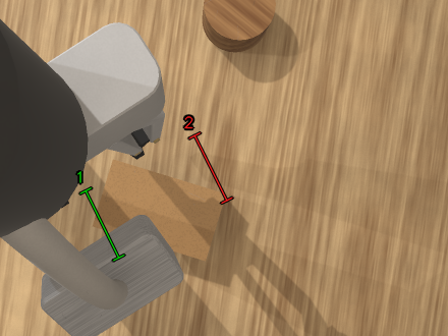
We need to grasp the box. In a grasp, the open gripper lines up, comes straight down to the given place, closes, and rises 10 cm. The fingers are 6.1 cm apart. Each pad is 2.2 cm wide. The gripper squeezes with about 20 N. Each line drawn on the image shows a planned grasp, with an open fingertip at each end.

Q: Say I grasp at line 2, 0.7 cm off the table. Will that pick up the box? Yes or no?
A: No
